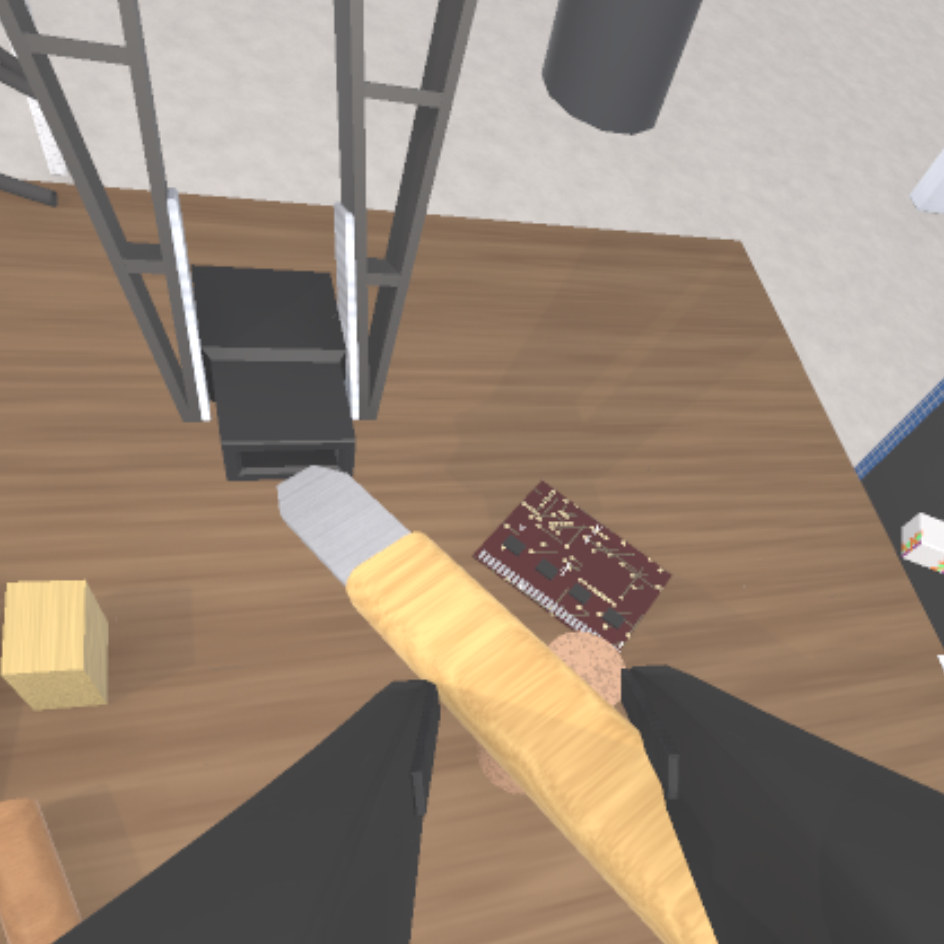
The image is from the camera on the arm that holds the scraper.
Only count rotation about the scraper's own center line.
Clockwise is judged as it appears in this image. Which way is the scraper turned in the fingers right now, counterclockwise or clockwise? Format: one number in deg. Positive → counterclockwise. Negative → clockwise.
6

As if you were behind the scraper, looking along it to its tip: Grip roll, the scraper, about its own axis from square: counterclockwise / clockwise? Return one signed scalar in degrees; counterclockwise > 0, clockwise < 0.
6

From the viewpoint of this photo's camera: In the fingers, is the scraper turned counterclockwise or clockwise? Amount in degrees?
counterclockwise, 6°
